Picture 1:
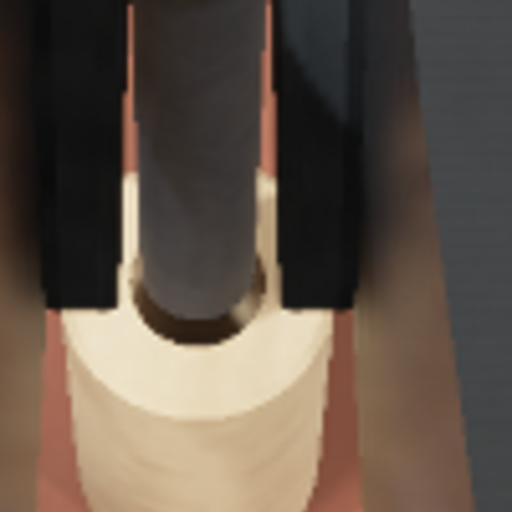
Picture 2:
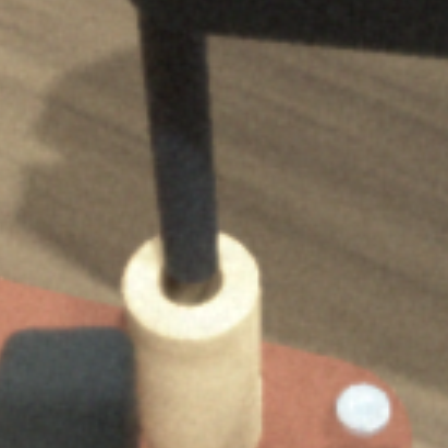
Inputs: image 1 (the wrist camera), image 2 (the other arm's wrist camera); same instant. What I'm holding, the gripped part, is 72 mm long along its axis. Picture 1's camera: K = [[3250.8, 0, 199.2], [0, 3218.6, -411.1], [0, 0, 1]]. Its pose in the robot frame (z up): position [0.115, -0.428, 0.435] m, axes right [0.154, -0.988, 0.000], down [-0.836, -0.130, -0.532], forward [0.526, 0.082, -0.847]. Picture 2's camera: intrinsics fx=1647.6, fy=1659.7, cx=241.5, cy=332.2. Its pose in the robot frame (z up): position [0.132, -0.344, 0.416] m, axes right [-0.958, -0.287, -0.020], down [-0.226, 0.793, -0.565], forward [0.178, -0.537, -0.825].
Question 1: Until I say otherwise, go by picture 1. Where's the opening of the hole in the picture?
(197, 281)

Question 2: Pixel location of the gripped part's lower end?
(197, 269)

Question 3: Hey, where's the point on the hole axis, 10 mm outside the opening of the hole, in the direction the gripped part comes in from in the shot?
(197, 192)

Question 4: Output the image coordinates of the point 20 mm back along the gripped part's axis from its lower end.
(198, 70)

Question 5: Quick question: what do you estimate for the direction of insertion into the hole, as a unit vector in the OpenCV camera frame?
[0.00, 0.53, 0.85]

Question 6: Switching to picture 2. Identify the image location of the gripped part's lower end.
(192, 264)

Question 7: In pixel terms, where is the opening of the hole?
(190, 279)

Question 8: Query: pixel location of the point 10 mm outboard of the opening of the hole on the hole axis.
(184, 204)

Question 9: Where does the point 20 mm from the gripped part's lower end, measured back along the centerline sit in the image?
(178, 99)

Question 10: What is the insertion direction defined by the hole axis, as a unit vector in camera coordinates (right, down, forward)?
[0.02, 0.56, 0.82]

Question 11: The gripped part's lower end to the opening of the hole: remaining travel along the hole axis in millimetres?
2.1 mm

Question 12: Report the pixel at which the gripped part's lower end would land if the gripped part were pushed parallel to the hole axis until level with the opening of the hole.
(193, 279)

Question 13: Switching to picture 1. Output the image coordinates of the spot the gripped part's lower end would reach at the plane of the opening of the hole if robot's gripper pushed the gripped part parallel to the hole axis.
(197, 286)
